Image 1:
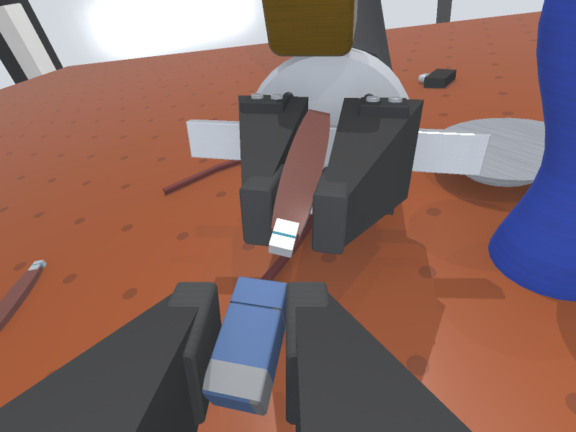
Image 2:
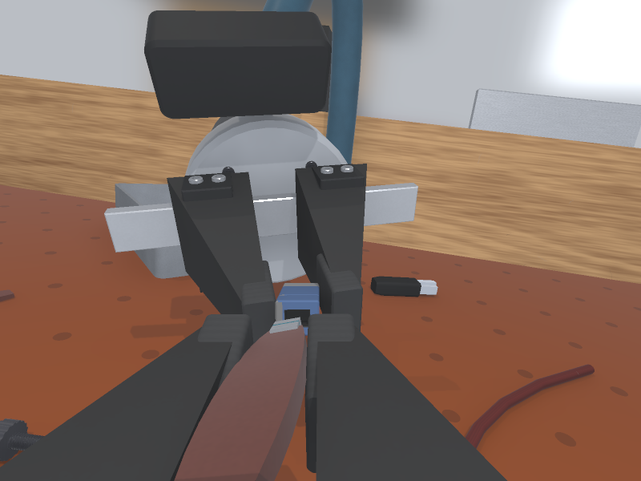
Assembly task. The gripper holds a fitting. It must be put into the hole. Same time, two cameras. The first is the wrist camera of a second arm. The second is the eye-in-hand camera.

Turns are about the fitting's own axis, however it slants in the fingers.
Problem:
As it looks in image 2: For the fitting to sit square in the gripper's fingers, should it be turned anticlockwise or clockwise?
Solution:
Clockwise

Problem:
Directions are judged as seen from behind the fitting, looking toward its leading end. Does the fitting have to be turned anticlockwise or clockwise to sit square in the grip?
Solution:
Clockwise

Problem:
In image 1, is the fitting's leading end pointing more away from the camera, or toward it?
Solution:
Toward

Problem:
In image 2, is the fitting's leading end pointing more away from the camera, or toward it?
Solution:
Away

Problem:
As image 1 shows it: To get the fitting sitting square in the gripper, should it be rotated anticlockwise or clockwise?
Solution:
Anticlockwise

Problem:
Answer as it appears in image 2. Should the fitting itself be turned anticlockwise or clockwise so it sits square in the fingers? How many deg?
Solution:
10 degrees clockwise
